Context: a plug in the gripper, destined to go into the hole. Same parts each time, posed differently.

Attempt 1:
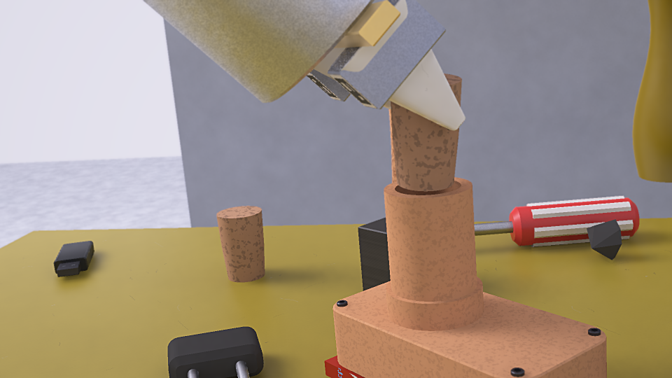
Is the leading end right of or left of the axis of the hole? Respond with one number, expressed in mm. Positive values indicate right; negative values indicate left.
-1
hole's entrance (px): (427, 186)
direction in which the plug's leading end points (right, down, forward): [0.03, 0.95, 0.32]

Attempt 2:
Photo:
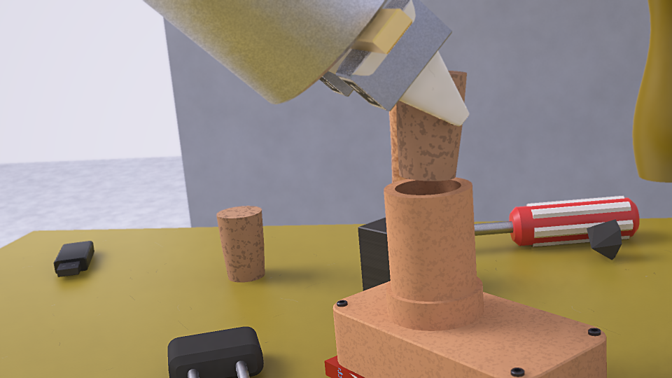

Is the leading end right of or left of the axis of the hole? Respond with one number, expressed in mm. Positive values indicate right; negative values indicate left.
0
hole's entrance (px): (427, 186)
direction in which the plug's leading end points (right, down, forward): [-0.02, 0.98, 0.21]

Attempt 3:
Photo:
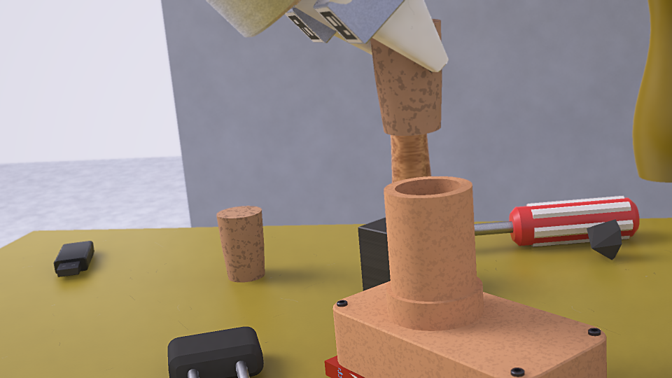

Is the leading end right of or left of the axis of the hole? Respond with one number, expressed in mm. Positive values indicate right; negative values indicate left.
-4
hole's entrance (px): (427, 186)
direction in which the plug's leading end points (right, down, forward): [0.10, 0.95, 0.29]

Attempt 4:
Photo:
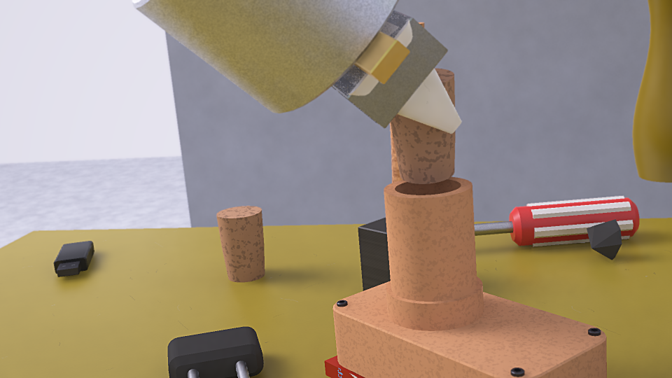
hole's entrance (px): (427, 186)
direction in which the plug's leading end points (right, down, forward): [0.12, 0.92, 0.38]
